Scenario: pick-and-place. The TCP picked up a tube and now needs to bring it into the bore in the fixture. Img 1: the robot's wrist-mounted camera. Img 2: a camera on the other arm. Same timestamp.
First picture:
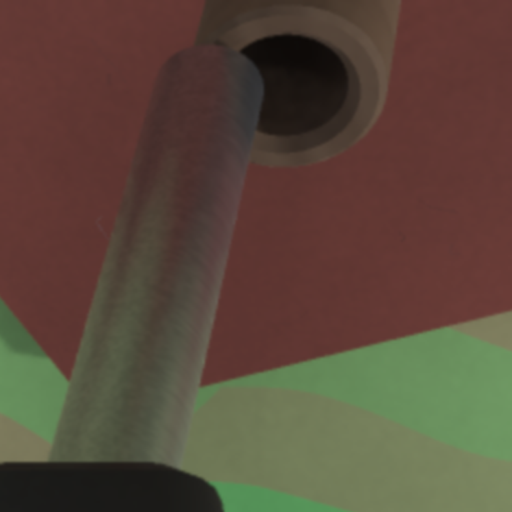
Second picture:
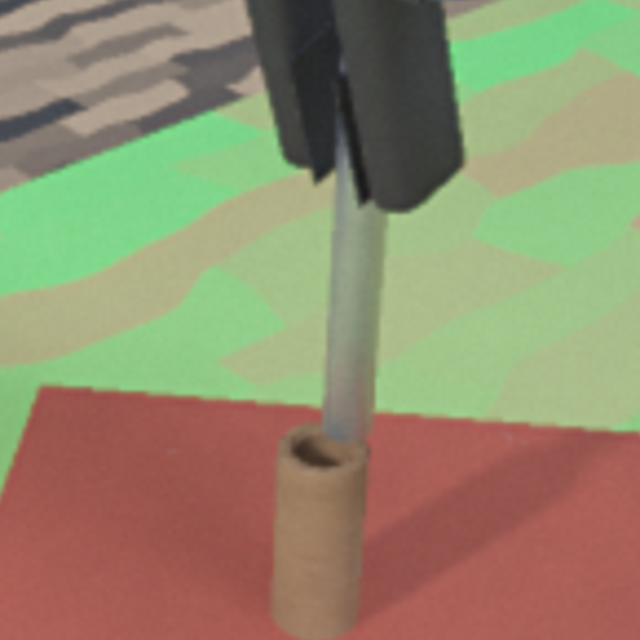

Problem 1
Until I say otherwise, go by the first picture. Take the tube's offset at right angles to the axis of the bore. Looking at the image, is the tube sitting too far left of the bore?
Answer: Yes
